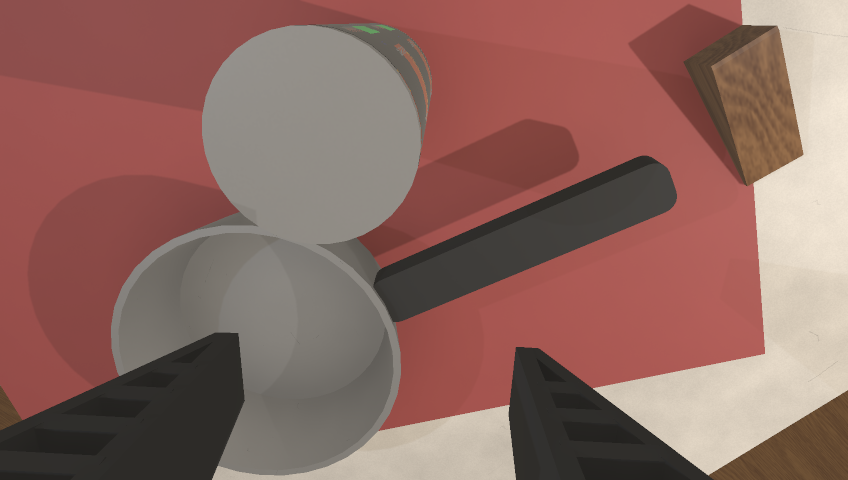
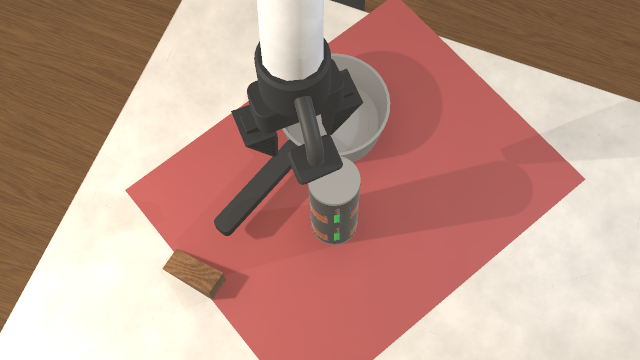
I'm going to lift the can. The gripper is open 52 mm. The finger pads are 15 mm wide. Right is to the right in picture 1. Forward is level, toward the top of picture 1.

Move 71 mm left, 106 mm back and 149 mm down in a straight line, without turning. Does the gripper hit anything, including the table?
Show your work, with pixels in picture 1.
Path of the gripper's tip: [376, 374] to [276, 377]
Height above the table: 177 mm to 28 mm
Nothing is in the way.
Answer: No.
